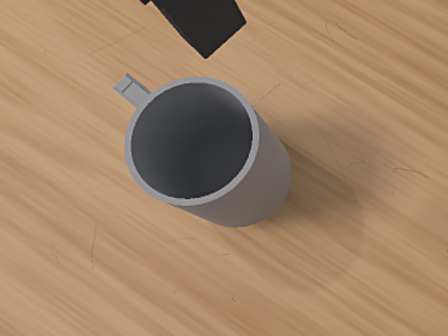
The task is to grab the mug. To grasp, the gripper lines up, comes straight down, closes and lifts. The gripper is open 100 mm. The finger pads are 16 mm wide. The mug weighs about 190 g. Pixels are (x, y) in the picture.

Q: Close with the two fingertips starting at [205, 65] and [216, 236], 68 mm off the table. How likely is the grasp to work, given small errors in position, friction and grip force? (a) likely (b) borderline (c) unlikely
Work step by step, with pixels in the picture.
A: Way in: clear.
The fingers overlap it by 17 mm from their tips.
Width at the pads: 70 mm
Once gripped, the pads press on it head-on.
Weight: about 190 g
Center of mass: [213, 155], 10 mm horizontally from the middle of where it's gripped
The pads can hold that.
Answer: a
